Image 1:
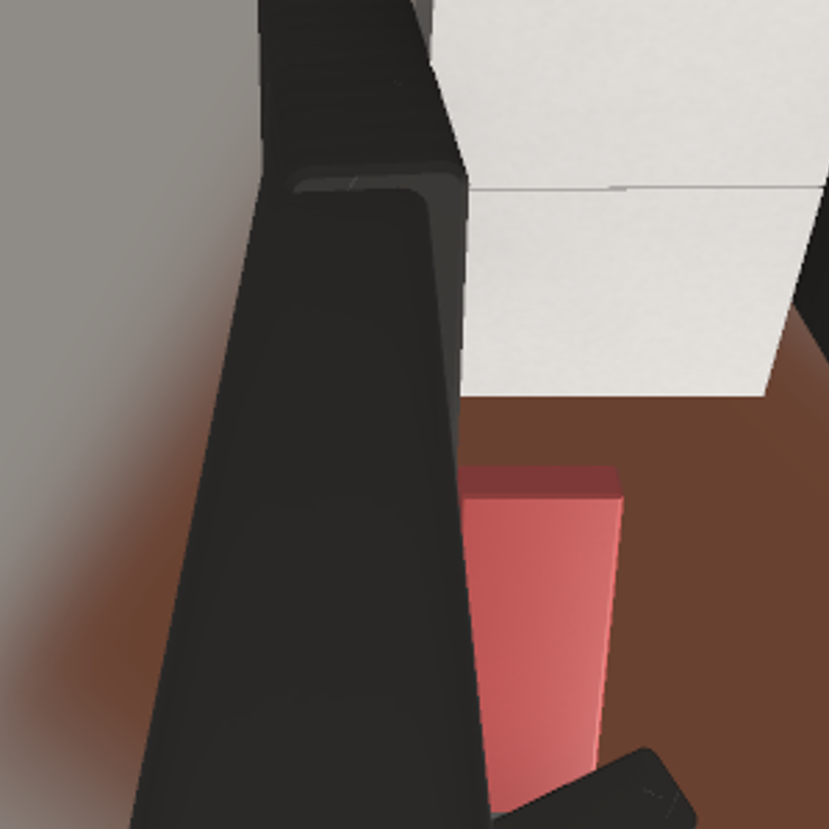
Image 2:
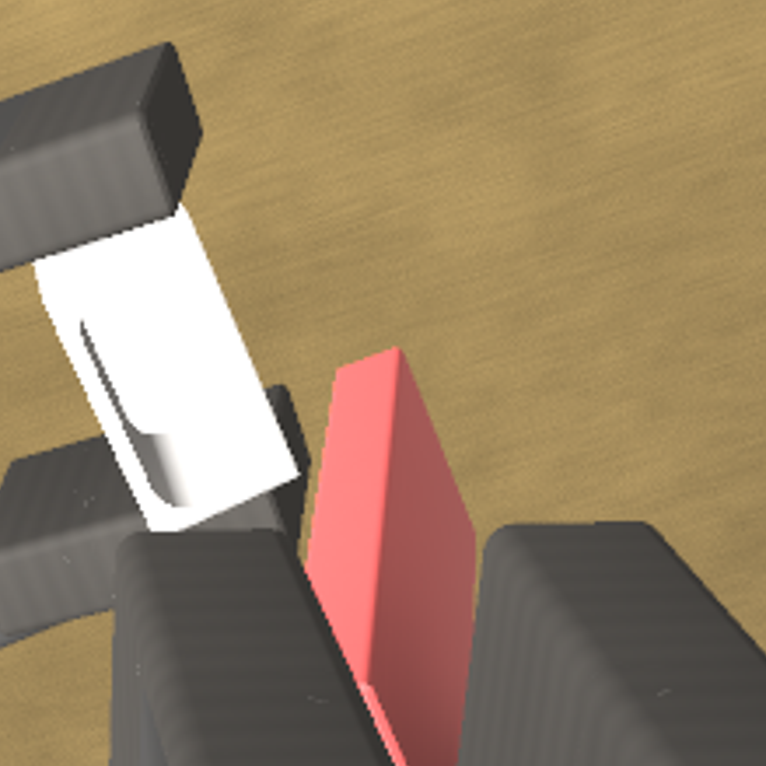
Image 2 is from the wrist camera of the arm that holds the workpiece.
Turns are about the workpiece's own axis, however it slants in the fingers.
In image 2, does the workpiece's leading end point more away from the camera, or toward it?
Away
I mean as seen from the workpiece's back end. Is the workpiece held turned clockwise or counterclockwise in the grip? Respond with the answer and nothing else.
Counterclockwise
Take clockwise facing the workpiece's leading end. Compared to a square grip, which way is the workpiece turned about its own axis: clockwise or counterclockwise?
Clockwise
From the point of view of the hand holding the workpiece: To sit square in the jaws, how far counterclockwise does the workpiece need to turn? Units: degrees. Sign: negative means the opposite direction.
-27
